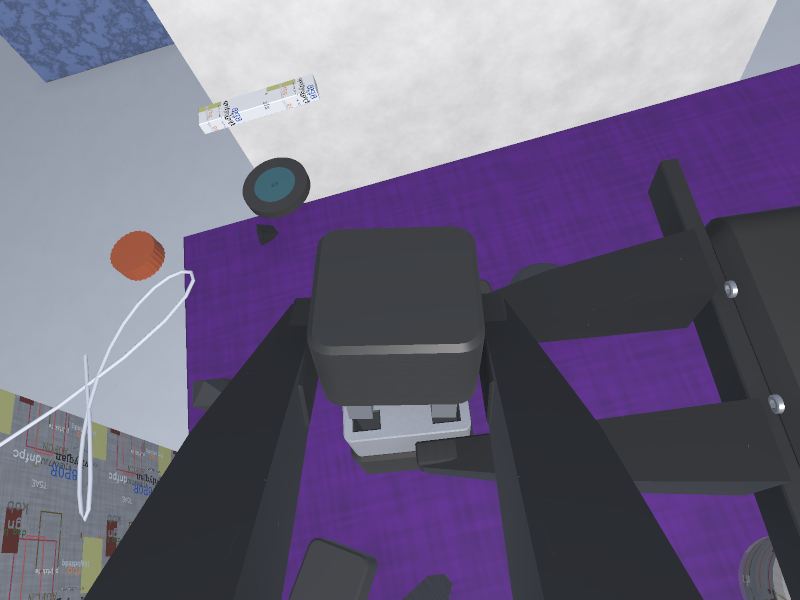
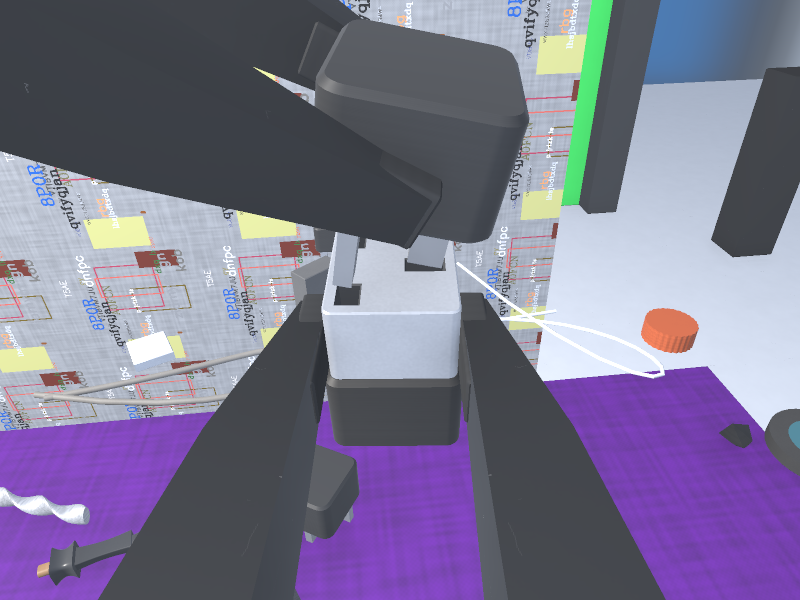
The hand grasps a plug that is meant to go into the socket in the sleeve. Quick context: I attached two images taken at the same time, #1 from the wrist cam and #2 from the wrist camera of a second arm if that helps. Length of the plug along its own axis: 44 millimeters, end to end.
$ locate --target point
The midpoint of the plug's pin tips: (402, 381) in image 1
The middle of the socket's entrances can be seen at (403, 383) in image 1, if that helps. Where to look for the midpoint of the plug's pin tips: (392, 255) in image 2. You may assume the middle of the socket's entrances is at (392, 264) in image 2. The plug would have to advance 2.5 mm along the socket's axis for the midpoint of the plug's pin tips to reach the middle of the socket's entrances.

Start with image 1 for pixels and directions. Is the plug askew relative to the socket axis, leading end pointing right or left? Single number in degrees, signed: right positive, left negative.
-5
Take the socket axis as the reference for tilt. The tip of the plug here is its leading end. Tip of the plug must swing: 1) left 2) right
2
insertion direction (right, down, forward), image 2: [0.02, 0.77, 0.63]
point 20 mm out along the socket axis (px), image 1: (396, 358)
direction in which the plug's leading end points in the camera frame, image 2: [-0.16, 0.72, 0.67]
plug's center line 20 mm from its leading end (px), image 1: (399, 341)
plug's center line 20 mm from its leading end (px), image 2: (406, 179)
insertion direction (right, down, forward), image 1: [0.08, 0.44, 0.89]
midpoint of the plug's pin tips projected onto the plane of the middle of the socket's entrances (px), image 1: (403, 383)
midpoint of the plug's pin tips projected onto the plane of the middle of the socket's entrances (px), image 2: (392, 264)
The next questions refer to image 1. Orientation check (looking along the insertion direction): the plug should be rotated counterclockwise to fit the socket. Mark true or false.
True
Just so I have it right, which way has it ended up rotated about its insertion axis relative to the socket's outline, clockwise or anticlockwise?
Clockwise
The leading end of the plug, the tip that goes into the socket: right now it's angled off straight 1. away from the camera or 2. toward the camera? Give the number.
2
